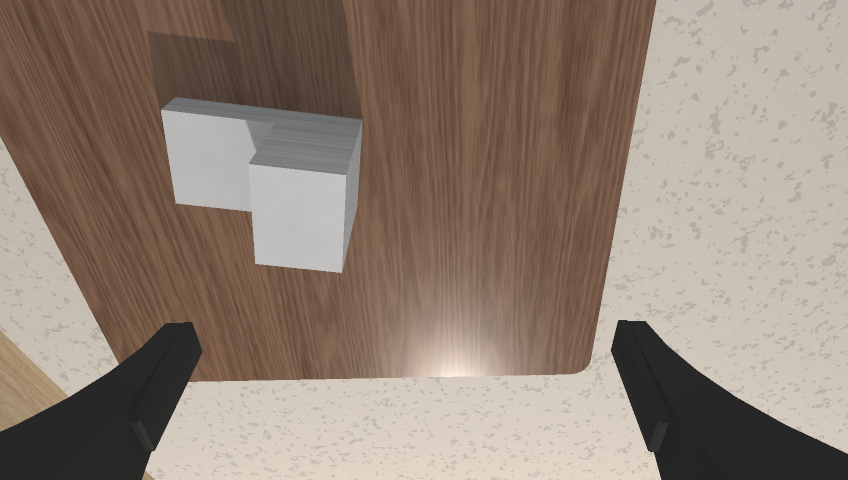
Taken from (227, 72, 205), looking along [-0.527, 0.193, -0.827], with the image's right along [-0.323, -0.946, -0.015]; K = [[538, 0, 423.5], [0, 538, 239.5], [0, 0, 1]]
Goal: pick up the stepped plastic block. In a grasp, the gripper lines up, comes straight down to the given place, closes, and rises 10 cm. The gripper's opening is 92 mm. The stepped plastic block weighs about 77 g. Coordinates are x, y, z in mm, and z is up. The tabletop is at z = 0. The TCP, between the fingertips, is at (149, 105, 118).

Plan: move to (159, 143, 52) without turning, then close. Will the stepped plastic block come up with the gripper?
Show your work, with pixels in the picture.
Open fingertips: (155, 200) and (435, 197)
Their height above the table: 52 mm
Way in: clear.
Between the pads: nothing. They close 4 mm short of it.
Answer: No
